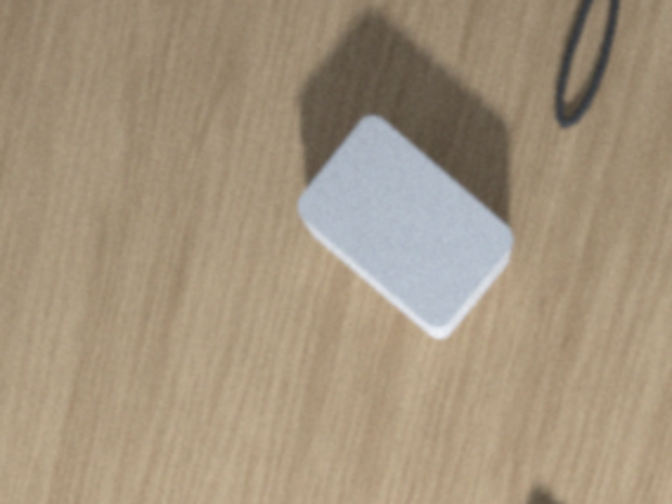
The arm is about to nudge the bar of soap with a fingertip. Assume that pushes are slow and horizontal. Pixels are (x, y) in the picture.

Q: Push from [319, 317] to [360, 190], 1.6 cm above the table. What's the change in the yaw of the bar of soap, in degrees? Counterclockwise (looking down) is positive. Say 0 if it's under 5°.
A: -39

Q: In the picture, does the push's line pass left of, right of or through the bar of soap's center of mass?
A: Left of it

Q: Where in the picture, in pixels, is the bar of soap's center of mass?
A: [407, 232]
